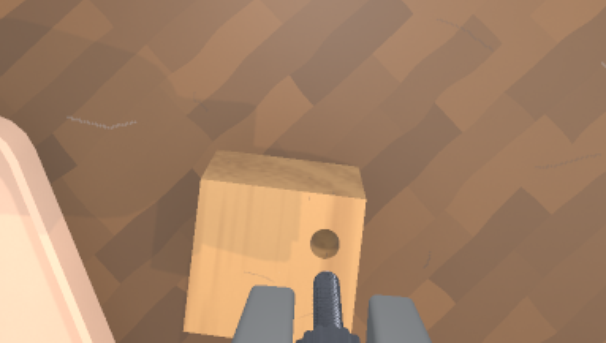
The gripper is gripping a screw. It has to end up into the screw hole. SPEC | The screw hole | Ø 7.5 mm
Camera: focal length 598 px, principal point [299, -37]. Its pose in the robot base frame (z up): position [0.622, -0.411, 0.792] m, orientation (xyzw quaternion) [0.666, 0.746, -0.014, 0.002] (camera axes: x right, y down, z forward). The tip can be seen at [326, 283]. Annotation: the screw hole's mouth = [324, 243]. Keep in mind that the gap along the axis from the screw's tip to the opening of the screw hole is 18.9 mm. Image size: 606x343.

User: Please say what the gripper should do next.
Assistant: It's lined up and straight, so guide it straight in.

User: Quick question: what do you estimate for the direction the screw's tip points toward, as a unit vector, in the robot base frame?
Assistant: [-0.01, 0.00, -1.00]

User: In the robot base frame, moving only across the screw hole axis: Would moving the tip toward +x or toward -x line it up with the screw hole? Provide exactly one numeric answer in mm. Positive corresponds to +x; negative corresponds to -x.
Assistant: -0.3

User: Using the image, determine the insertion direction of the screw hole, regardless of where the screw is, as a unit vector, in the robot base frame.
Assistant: [0.00, 0.00, -1.00]
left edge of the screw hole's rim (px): [310, 244]
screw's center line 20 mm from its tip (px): [328, 339]
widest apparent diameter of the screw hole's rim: 30 px
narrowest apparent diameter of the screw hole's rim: 29 px
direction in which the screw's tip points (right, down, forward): [0.02, 0.01, 1.00]
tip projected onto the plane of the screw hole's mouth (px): [324, 245]
